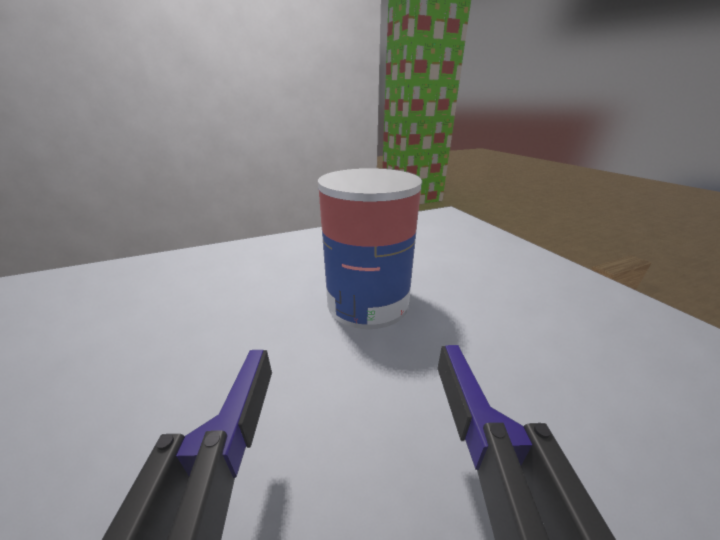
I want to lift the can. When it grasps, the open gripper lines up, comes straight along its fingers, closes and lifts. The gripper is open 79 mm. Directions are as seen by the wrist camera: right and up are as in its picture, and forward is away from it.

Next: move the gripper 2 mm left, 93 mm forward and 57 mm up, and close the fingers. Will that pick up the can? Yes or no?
No

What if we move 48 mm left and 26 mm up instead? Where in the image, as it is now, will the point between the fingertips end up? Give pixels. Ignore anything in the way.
(252, 302)

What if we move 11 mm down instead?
(355, 382)

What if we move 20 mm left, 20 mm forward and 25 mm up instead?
(318, 300)
